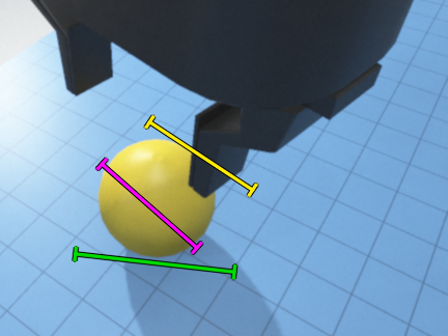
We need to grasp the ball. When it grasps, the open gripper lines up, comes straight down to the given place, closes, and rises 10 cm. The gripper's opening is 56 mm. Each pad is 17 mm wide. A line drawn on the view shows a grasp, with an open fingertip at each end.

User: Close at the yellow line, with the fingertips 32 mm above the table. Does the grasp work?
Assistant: No
